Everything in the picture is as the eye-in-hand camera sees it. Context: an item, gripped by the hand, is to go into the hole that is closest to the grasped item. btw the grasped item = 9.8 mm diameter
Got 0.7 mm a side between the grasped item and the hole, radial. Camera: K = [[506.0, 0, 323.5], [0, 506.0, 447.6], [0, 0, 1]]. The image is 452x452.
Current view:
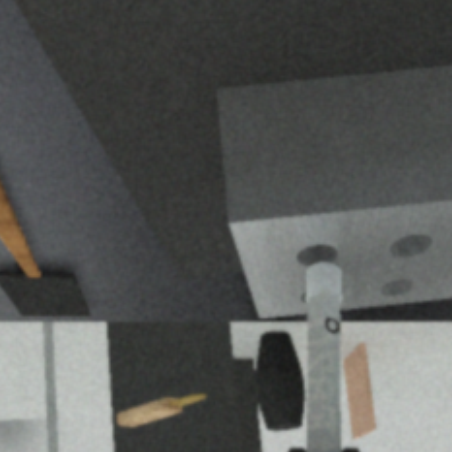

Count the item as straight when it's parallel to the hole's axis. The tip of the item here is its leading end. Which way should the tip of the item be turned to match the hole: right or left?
Left

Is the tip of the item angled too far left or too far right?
Too far right

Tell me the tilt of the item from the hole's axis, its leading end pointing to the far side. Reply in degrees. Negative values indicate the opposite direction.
+9

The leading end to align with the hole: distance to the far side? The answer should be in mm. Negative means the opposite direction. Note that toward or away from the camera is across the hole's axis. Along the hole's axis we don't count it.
-5.5

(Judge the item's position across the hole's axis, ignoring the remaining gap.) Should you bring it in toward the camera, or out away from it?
In toward the camera

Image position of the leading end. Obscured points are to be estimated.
(323, 270)

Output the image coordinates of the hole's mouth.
(317, 255)

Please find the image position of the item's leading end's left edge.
(310, 271)

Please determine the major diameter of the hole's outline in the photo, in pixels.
42

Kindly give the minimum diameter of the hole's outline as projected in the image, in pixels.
21

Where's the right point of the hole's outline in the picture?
(337, 253)

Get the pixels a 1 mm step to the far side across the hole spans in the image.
1.9

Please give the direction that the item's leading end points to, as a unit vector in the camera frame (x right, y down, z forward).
[0.00, -0.96, 0.28]

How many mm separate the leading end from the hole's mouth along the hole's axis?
1.6 mm

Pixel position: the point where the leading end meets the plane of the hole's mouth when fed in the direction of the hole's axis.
(323, 265)

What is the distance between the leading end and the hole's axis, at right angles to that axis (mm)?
5.6
